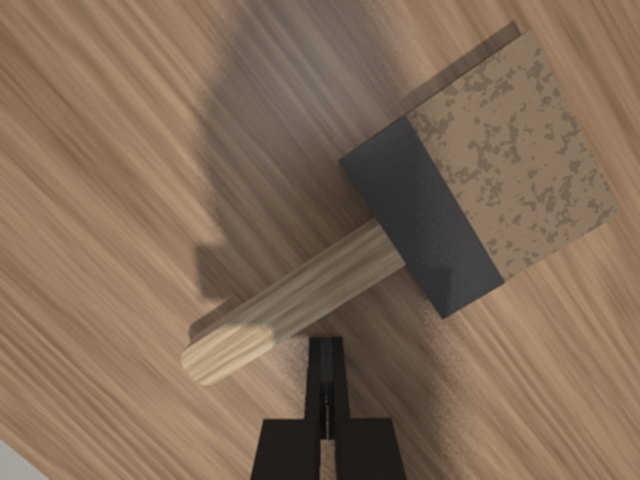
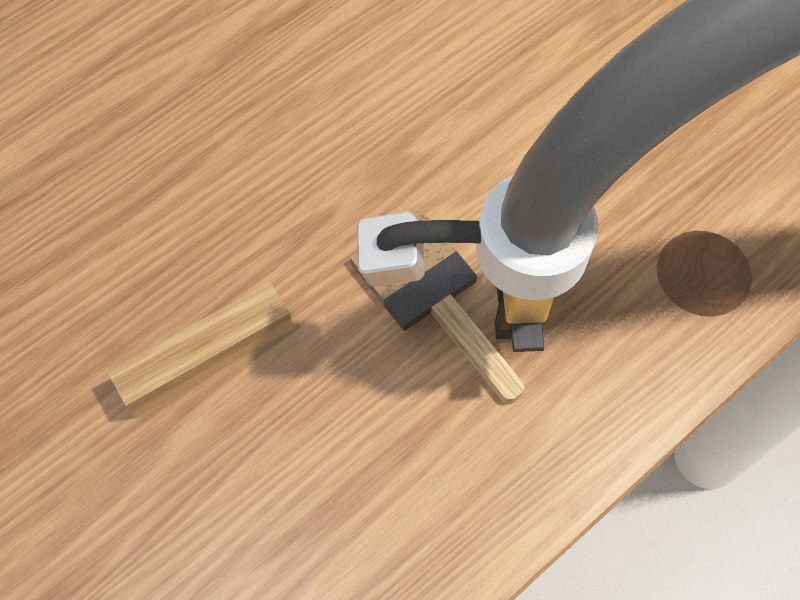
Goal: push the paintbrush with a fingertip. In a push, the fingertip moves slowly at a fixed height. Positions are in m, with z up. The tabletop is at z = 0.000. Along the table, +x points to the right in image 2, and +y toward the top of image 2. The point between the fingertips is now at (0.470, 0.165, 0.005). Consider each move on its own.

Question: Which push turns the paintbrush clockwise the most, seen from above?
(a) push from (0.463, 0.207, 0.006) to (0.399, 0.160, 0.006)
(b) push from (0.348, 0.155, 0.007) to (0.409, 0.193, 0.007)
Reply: (a)

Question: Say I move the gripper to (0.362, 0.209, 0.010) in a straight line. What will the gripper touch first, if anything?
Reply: The paintbrush

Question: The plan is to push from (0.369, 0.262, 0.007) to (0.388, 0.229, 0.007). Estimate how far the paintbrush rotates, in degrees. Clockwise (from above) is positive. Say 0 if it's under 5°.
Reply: 0

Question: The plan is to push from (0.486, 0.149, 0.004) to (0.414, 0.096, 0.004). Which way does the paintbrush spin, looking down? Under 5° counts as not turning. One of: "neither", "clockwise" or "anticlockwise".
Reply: clockwise

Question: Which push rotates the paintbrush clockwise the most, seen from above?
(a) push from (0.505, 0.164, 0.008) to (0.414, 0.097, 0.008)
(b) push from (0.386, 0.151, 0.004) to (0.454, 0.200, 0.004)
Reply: (a)

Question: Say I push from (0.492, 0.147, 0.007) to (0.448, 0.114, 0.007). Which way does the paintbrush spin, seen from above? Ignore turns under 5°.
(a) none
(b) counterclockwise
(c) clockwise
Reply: c

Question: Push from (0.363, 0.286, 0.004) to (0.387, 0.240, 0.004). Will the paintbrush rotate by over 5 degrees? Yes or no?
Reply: No

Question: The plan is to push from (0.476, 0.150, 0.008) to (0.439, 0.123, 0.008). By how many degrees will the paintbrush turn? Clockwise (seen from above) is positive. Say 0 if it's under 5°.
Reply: 23

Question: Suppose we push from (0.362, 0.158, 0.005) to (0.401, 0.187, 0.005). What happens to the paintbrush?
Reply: It slides along with almost no turn.

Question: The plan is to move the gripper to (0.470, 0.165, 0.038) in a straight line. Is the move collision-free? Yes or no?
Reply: Yes
